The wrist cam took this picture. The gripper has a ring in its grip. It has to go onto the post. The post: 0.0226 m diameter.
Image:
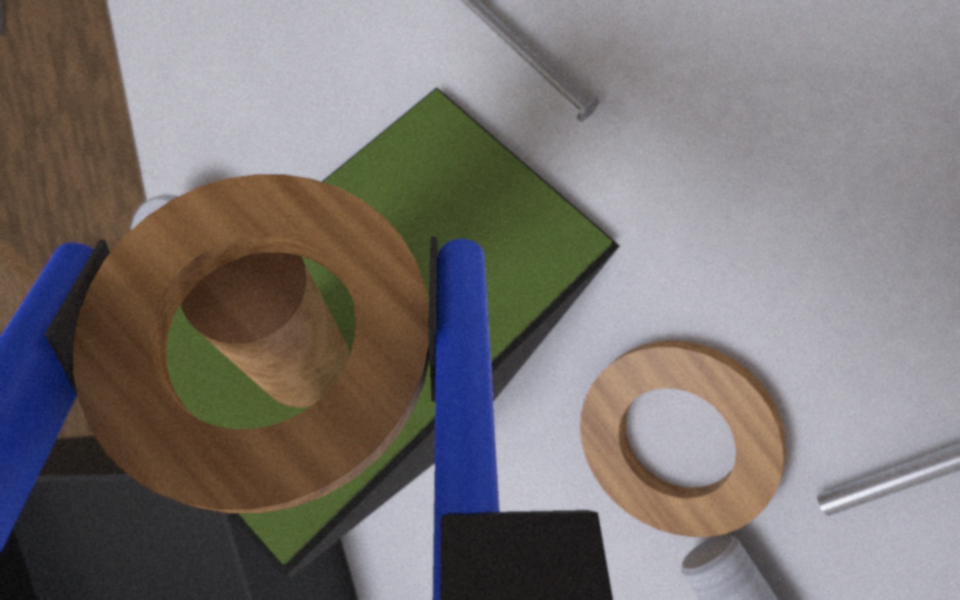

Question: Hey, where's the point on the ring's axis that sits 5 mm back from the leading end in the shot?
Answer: [256, 330]
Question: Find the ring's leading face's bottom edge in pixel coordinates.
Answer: [245, 513]
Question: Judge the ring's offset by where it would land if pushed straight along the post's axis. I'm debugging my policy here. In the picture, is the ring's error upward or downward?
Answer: Downward
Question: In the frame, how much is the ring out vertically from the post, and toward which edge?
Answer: 12.9 mm, toward the bottom edge
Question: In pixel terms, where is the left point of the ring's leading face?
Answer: [96, 339]
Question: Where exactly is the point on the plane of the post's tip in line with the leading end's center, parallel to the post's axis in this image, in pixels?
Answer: [275, 353]
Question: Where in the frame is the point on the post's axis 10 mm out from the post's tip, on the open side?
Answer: [225, 261]
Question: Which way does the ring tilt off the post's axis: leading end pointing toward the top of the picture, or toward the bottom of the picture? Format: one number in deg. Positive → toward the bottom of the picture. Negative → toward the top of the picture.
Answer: 1
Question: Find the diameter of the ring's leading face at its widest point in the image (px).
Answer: 346
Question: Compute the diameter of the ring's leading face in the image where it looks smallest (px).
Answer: 309
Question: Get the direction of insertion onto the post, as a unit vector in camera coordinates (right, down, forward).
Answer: [-0.02, 0.34, 0.94]
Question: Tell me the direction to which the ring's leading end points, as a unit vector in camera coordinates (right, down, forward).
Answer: [-0.02, 0.36, 0.93]
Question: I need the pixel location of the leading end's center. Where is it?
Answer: [264, 340]
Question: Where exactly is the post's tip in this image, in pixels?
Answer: [242, 282]
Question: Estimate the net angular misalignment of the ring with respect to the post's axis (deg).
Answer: 1
